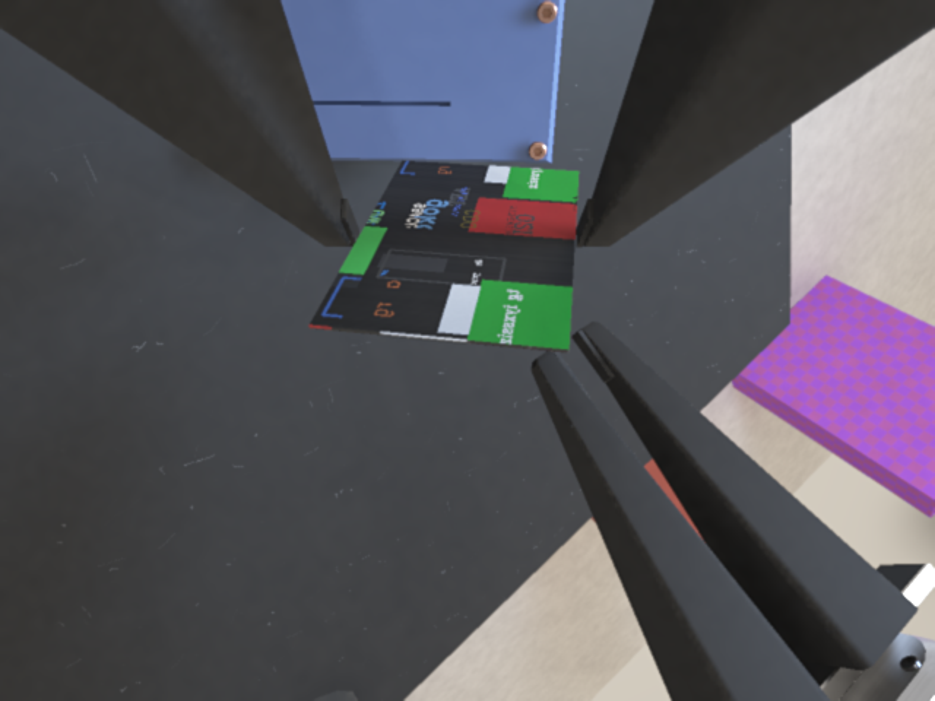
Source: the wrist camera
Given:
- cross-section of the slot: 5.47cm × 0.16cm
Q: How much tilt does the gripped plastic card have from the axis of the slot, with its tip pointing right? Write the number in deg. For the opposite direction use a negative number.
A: +6.9

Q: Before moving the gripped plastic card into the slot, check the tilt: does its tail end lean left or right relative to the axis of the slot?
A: left

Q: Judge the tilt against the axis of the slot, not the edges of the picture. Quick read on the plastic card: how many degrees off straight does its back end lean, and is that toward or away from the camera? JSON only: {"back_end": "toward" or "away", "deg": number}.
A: {"back_end": "away", "deg": 2.0}

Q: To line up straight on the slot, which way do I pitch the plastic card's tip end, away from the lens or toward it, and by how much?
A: Away from the lens, 2.0°

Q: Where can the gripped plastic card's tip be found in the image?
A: [489, 166]

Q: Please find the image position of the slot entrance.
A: [371, 103]

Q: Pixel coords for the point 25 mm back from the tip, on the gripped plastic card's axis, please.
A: [477, 204]

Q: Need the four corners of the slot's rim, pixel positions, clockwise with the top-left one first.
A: [294, 100], [448, 101], [448, 106], [295, 104]

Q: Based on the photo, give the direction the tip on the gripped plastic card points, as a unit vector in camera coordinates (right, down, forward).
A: [0.15, -0.62, 0.77]

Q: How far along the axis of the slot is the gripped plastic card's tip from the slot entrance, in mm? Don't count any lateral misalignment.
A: 38.7 mm

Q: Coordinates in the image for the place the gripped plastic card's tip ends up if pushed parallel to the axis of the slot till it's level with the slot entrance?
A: [489, 121]

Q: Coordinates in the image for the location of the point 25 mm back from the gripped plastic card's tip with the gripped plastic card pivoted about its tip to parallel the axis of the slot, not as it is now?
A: [489, 204]
